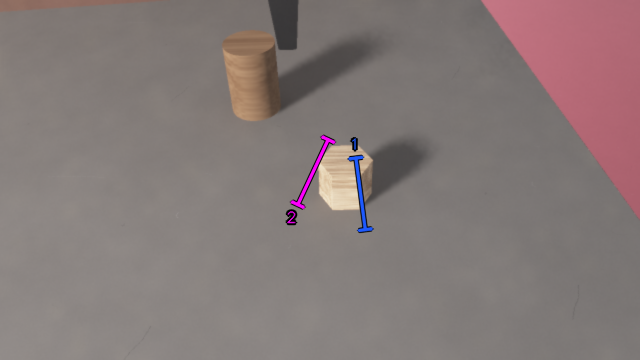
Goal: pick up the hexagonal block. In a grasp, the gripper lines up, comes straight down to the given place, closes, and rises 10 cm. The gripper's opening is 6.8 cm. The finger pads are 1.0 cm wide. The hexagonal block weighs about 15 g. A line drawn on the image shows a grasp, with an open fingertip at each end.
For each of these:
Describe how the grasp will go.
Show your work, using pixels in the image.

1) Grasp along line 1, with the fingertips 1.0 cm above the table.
Open fingertips: [355, 158] and [365, 229]
Way in: clear.
The fingers overlap it by 2.0 cm from their tips.
Width at the pads: 3.0 cm
Once gripped, the pads press on it head-on.
Weight: about 15 g
Center of mass: [345, 177], 0.9 cm horizontally from the middle of where it's gripped
The pads can hold that.
Answer: It's held firmly, and lifts cleanly.
